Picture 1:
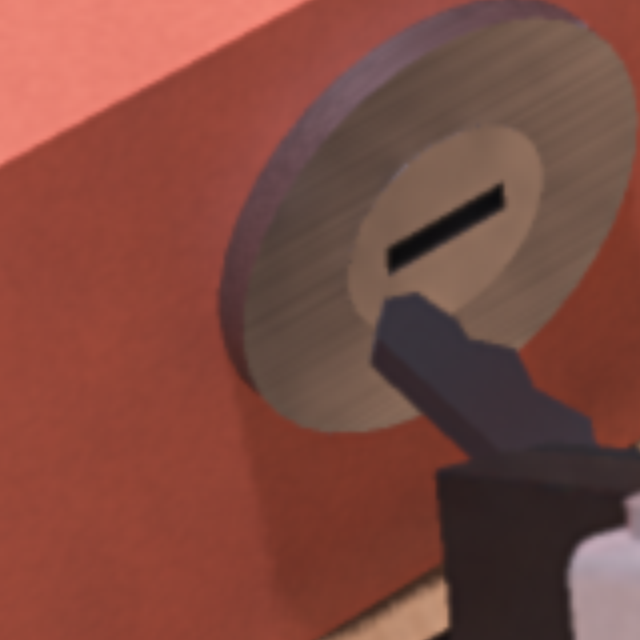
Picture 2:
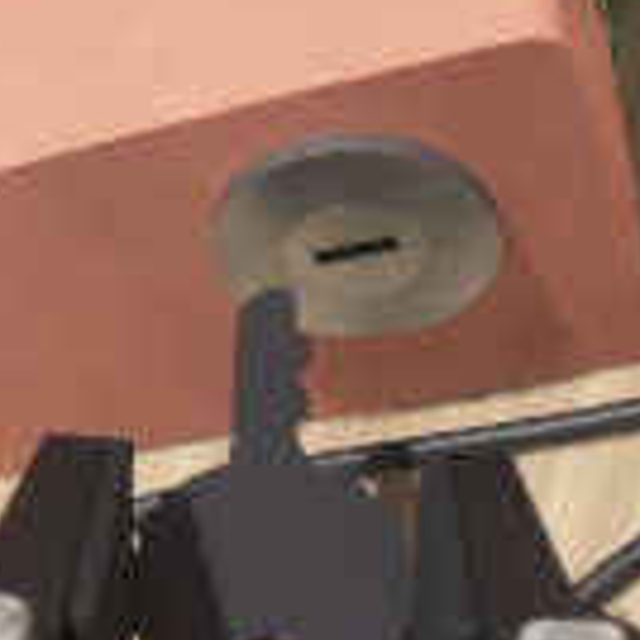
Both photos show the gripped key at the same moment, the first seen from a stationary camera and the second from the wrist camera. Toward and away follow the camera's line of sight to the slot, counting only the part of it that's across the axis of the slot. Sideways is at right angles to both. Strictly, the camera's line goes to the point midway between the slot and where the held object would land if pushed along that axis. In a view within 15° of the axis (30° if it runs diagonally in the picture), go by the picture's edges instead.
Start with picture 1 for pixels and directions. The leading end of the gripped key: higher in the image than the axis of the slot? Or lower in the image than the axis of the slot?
Lower

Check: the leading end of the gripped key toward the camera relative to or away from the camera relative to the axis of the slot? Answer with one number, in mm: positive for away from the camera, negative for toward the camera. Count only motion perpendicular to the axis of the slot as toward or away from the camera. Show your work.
Picture 1: tip at (396, 308), slot at (445, 228)
Picture 2: tip at (279, 292), slot at (356, 250)
Let g be the gap along the axis, d the offset away from picture 1's camera, and s the offset downward in picture 1
s ≈ 5.2 mm
In picture 1 it looks 1.0 mm out along the axis: 0.81 g + 0.59 d - 0.01 s = 1.0
In picture 2 it looks -7.5 mm across the axis (right is positive): 0.73 d - 0.69 s = -7.5
Solving: g = 5.2 mm, d = -5.4 mm
Answer: -5.4

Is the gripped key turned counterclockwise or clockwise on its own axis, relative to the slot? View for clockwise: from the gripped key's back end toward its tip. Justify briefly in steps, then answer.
Across its tip, its midline runs from (392, 322) to (400, 295)
Matched to the slot, that would run from (397, 320) to (395, 297)
So it's rolled about 22° clockwise
Answer: Clockwise

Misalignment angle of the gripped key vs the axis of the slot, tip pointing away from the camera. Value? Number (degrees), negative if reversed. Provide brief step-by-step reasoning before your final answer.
If it were straight, the gripped key would be seen about 54° from end-on
It's seen about 54° from end-on
Its back end leans 54 - 54 = 0°
Answer: 0
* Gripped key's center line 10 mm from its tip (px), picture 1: (505, 407)
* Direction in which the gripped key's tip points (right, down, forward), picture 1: [-0.67, -0.47, 0.58]
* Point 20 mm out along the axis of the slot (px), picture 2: (357, 420)
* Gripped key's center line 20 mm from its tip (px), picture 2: (275, 468)
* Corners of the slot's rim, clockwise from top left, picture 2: (311, 252), (394, 234), (401, 249), (319, 266)
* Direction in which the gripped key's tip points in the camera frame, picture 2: [0.08, -0.86, 0.51]
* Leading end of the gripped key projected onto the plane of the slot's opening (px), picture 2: (280, 252)
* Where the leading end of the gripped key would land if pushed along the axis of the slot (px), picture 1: (343, 259)
